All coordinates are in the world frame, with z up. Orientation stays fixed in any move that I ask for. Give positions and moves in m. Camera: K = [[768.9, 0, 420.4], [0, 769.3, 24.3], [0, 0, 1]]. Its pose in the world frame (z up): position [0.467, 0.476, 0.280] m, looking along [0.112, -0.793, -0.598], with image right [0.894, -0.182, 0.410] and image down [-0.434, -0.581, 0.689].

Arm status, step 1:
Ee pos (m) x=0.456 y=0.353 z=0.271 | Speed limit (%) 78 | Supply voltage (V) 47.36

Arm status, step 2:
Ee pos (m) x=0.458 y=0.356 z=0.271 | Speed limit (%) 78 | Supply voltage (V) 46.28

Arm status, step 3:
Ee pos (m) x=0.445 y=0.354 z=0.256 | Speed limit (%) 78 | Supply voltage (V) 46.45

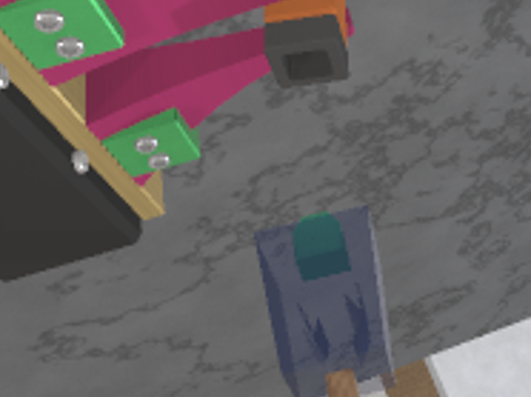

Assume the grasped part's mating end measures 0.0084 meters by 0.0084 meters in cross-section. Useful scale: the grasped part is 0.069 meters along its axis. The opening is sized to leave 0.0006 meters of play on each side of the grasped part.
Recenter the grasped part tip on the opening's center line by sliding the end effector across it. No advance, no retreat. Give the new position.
x=0.444 y=0.353 z=0.256

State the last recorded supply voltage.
46.45 V

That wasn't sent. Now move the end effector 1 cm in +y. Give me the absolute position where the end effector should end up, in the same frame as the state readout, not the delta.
x=0.445 y=0.364 z=0.256
